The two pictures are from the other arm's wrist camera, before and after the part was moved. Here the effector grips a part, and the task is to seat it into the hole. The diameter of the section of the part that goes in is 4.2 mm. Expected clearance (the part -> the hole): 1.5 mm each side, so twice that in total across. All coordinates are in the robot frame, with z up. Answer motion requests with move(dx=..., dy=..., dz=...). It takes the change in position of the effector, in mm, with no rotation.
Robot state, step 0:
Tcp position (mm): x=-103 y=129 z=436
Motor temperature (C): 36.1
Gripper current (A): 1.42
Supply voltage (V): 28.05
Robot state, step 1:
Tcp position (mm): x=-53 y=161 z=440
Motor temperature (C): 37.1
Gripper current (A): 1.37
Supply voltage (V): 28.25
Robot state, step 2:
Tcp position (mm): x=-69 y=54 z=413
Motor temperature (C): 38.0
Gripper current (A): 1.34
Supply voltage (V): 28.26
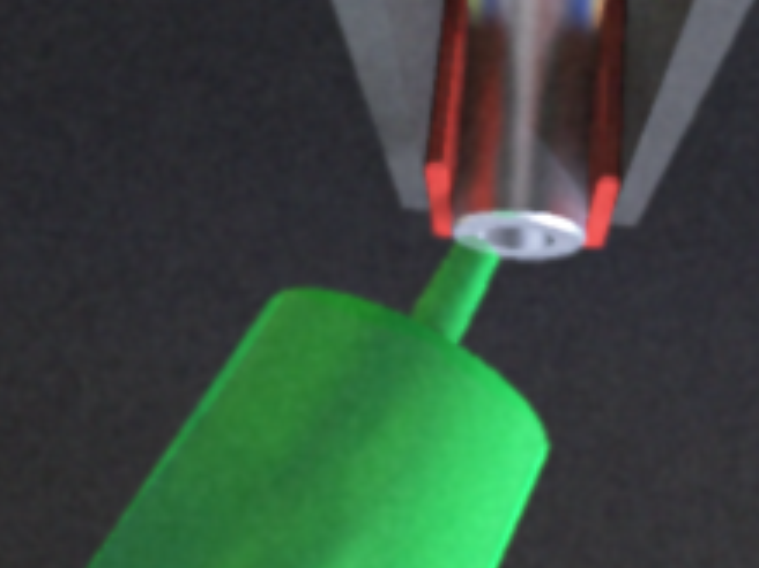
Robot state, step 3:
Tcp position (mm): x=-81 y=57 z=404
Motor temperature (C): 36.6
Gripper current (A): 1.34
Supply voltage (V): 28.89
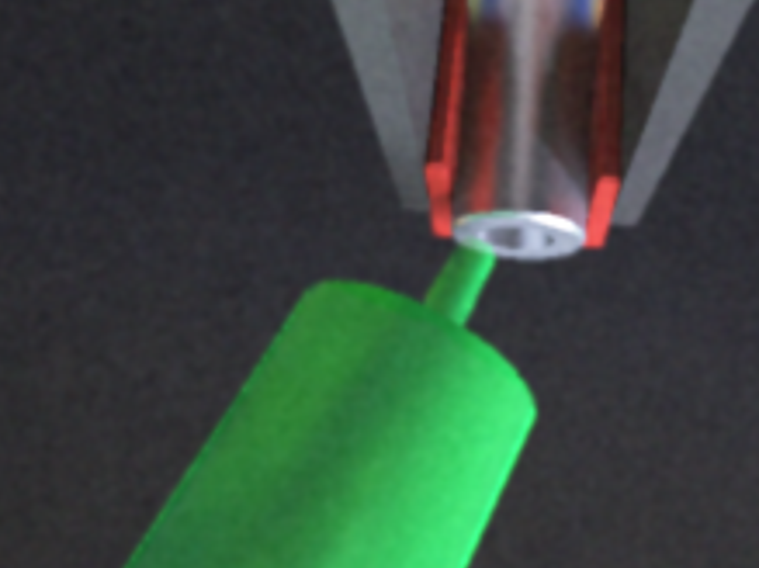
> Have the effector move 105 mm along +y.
move(dx=0, dy=105, dz=0)
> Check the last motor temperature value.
36.6 C
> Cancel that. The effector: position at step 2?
x=-69 y=54 z=413
